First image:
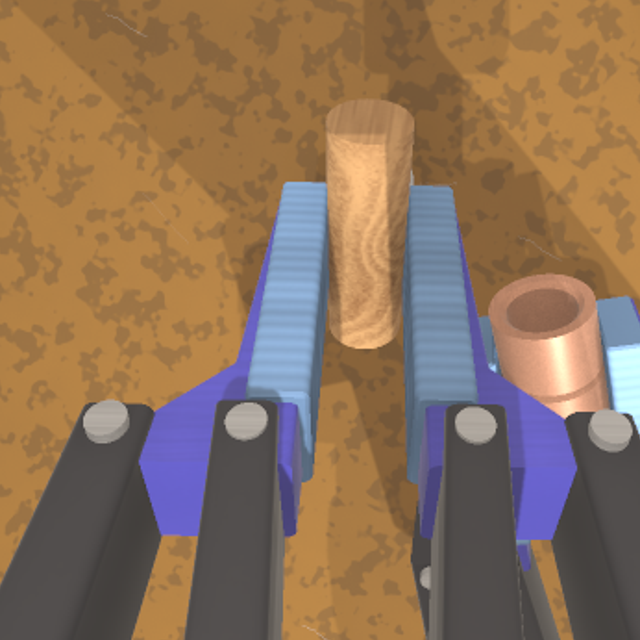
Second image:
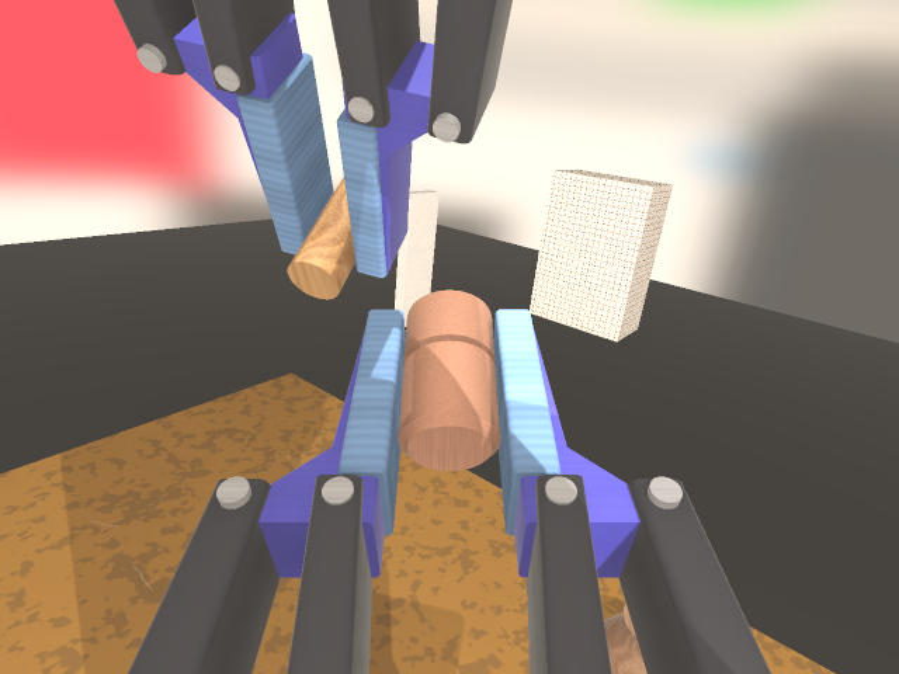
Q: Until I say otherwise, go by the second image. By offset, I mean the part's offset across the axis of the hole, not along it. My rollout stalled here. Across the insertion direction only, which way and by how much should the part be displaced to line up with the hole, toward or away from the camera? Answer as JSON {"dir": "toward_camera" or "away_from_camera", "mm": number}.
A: {"dir": "away_from_camera", "mm": 1}

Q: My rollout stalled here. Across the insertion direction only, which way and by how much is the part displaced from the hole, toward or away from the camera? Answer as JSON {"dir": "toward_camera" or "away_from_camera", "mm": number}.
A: {"dir": "toward_camera", "mm": 1}

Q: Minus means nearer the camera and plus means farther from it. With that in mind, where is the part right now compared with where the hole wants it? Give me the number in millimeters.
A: -1 mm

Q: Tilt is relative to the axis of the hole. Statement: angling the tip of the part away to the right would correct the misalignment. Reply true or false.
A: true

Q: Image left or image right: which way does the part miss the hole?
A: Image left

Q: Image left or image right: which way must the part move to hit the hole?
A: Image right

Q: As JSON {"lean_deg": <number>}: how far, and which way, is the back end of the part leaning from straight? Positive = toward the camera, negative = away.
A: {"lean_deg": 11}

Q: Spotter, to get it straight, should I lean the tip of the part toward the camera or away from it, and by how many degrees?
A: Toward the camera, 11°
